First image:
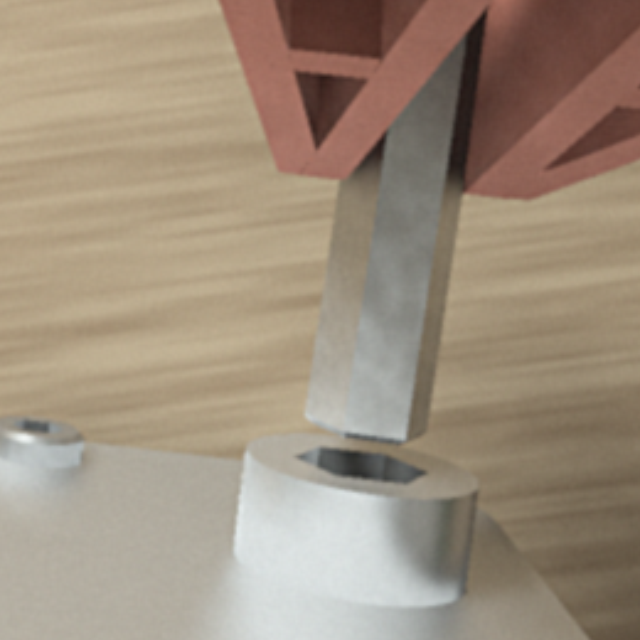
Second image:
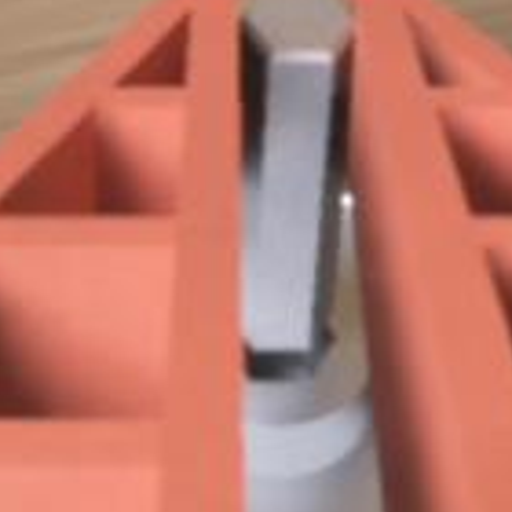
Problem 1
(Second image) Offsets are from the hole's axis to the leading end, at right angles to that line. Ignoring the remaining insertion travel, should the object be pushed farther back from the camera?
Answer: No.
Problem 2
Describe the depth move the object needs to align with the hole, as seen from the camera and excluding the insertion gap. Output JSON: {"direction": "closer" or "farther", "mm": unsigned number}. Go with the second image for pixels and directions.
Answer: {"direction": "closer", "mm": 1}
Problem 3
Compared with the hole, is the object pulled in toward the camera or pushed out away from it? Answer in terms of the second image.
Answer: Pushed out
